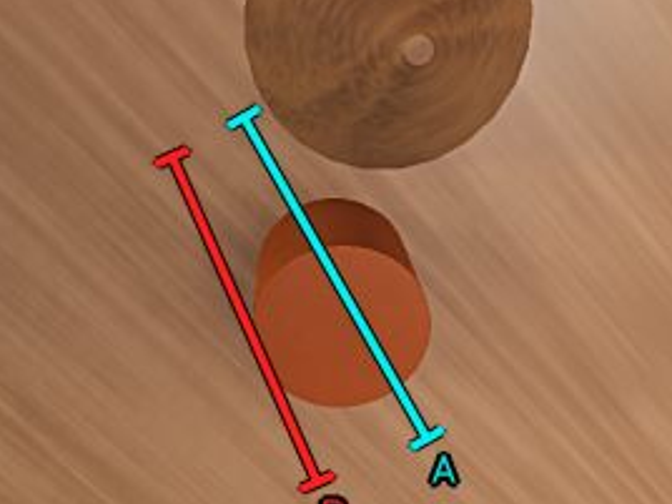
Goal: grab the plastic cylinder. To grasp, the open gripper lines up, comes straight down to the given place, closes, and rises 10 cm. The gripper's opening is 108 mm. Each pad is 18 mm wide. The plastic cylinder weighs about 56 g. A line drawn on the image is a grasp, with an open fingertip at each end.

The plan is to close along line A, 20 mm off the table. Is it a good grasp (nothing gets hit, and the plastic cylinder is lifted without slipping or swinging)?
Yes.
